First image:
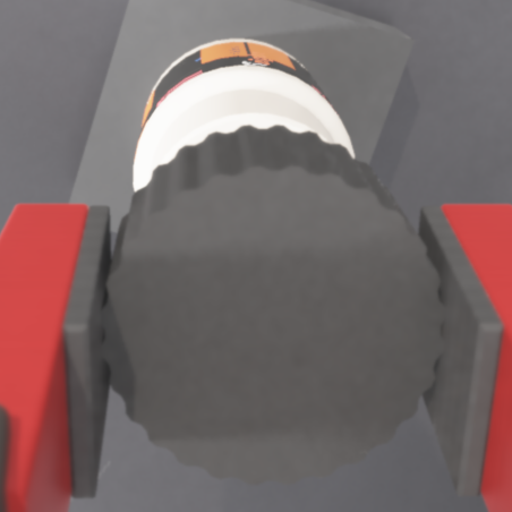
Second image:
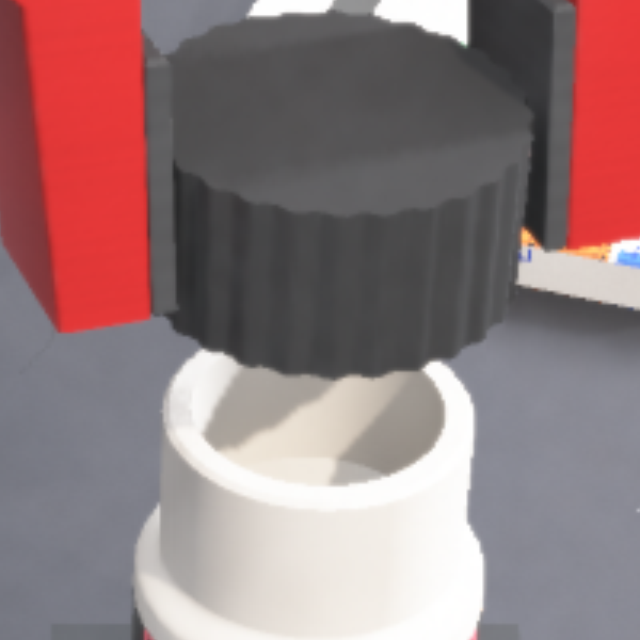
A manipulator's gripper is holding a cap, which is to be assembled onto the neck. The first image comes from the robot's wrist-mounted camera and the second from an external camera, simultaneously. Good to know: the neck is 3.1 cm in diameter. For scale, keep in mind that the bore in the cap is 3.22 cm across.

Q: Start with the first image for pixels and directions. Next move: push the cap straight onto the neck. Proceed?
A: Yes. It's lined up and straight, so push it straight on.
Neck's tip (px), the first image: [252, 220]
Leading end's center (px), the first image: [261, 266]
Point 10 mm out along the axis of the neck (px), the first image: [257, 246]
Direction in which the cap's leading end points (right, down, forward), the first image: [-0.02, -0.23, 0.97]
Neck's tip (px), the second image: [319, 407]
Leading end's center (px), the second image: [327, 267]
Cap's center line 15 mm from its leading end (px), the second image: [335, 134]
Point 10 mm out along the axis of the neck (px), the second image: [324, 325]
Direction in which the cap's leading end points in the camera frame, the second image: [-0.08, 0.80, 0.59]
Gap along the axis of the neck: 16.9 mm
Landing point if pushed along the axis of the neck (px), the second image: [319, 407]
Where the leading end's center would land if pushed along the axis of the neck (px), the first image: [252, 220]

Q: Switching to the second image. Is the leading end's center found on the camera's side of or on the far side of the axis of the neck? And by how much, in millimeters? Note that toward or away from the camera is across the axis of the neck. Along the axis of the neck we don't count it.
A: 0.0 mm
